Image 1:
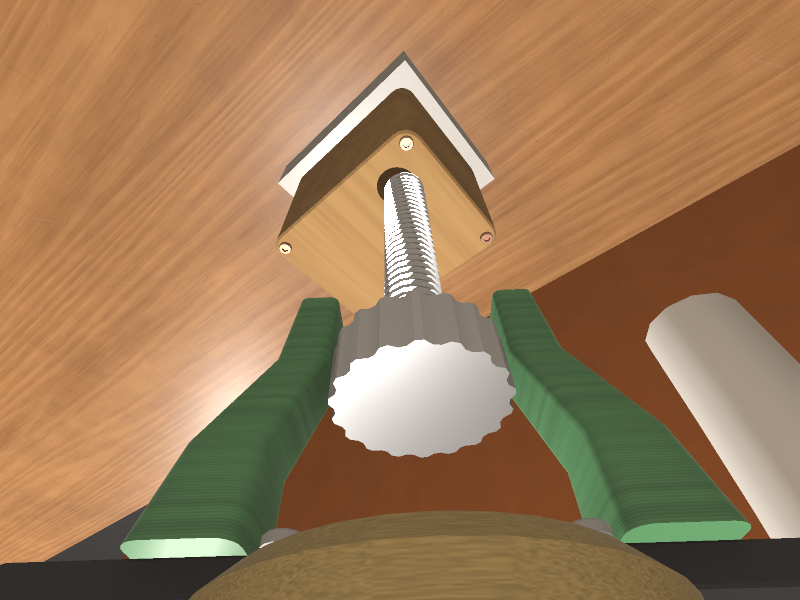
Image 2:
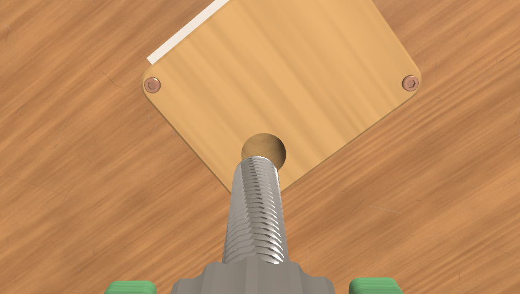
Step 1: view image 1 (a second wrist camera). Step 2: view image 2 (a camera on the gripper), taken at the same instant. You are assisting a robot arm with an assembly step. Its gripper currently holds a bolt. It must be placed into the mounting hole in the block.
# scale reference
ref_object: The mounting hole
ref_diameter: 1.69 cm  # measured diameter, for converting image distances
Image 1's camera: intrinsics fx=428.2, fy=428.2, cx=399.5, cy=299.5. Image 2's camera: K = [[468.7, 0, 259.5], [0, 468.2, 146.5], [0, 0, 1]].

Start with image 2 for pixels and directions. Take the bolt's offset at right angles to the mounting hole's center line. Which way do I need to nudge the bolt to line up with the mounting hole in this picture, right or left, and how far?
Right, 3 mm
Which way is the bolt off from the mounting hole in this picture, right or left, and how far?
Left, 3 mm
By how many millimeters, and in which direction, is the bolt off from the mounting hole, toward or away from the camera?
4 mm away from the camera
